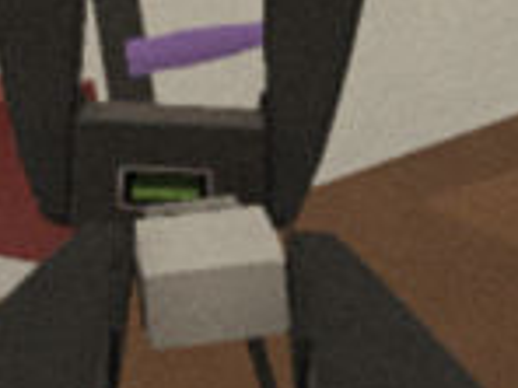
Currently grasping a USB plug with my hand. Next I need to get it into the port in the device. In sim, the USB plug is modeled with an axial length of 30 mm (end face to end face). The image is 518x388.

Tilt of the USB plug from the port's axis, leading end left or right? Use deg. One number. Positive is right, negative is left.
-6
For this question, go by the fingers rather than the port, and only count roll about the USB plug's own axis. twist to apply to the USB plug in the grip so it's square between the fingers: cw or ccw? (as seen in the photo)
cw
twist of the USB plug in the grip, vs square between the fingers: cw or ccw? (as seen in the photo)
ccw
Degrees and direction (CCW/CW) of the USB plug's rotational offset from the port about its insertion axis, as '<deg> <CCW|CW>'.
8 CCW
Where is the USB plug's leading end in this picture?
[191, 217]
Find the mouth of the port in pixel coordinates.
[164, 189]
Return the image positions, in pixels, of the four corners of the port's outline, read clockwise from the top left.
[122, 169], [208, 173], [207, 208], [121, 204]
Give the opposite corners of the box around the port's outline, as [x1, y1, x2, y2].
[121, 169, 208, 208]
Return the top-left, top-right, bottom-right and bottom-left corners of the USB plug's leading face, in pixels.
[144, 205], [234, 194], [237, 228], [147, 239]
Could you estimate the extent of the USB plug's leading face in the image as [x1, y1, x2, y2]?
[144, 194, 237, 239]
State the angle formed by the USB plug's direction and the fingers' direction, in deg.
14°
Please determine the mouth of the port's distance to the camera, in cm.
16.3 cm
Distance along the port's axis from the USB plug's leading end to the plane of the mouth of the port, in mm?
Can't tell exactly from nearly end-on: roughly 7 to 25 mm. A side view would help.
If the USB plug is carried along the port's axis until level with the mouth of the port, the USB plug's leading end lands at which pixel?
[193, 186]
